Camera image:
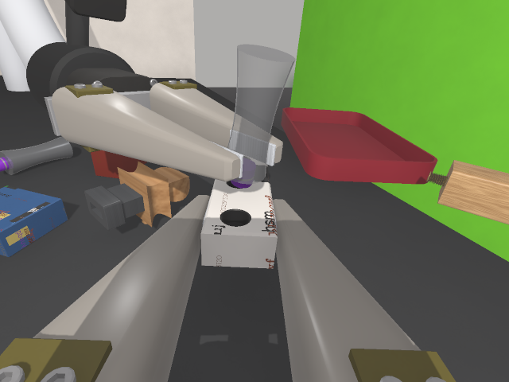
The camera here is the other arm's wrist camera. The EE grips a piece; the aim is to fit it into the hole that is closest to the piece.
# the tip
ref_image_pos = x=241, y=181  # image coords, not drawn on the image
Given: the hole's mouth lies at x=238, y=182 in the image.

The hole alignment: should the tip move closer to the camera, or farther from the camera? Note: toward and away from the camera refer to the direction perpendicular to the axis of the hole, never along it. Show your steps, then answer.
Tip at x=241, y=181, hole at x=238, y=182
Gap along the axis ≈ 5.5 mm
Pushed straight in, it lands at x=240, y=192
Its miss has a component of 9.8 px closer to the camera
Scale that way ≈ 1.0 px/mm
Offset = 9.8 / 1.0 = 9.8 mm
=> farther

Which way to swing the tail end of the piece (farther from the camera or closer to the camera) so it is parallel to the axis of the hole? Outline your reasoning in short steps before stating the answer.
If it were straight, the piece would be seen about 63° from end-on
It's seen about 54° from end-on
Its tail end leans 63 - 54 = 9° closer to the camera, so its tip points farther from the camera
=> farther

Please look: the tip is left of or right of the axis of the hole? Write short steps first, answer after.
Tip at x=241, y=181, hole at x=238, y=182
Gap along the axis ≈ 5.5 mm
Pushed straight in, it lands at x=240, y=192
Its miss has a component of 2.7 px right
Scale that way ≈ 2.14 px/mm
Offset = 2.7 / 2.14 = 1.3 mm
=> right

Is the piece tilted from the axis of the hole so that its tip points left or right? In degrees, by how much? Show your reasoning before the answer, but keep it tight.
Tip at x=241, y=181
50 mm back along its center line: x=264, y=61
If it were straight, that would be at x=248, y=56
The difference has a component of 15.8 px right
At about 2.91 px/mm, that's 15.8 / 2.91 = 5.4 mm
Its tail end leans asin(5.4 / 50) = 6° that way, so its tip points left
=> left, 6°
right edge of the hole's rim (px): x=250, y=183
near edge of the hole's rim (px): x=238, y=188
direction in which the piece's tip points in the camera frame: [-0.18, 0.77, 0.61]
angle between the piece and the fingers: 101°
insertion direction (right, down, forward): [-0.07, 0.88, 0.47]
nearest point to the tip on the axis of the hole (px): x=239, y=172
